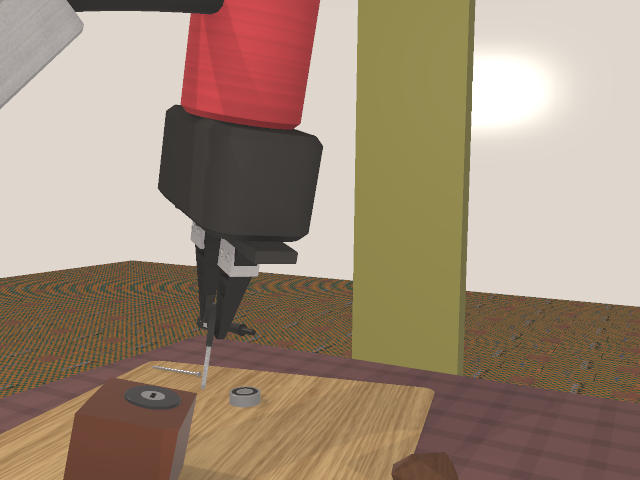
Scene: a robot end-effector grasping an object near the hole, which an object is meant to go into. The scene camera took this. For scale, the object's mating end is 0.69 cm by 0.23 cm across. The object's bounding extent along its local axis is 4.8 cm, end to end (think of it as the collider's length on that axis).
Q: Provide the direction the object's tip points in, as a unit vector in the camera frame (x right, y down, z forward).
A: [-0.16, 0.98, 0.15]
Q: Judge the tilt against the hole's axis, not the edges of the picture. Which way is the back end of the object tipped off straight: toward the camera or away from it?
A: The back end is tipped toward the camera.
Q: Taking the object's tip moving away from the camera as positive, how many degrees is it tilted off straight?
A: 4°
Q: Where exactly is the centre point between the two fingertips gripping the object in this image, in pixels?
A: (212, 328)
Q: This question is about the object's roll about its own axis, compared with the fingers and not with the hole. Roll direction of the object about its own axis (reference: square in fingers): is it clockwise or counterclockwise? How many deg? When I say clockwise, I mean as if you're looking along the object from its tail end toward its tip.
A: Can't tell exactly from this view: probably between 37 deg clockwise and 0 deg. I'd look again from closer, or from another side.
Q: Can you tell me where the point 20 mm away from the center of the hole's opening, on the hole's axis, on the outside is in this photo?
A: (159, 359)
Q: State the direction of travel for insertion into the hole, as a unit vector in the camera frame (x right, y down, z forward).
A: [-0.20, 0.98, 0.08]
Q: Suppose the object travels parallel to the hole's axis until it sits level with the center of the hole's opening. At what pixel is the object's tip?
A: (200, 402)
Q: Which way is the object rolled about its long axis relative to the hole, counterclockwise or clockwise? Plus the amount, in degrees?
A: Unclear from this view: probably between 23 deg clockwise and 14 deg counterclockwise. A closer look or another angle would help.
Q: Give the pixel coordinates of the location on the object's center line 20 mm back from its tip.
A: (208, 353)
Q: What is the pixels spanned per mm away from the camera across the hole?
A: 0.7
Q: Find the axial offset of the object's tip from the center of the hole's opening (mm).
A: 8.0
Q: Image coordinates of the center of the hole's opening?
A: (153, 395)
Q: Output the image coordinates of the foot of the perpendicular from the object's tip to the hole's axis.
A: (155, 381)
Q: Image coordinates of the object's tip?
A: (203, 388)
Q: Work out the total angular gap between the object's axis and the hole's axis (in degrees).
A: 4
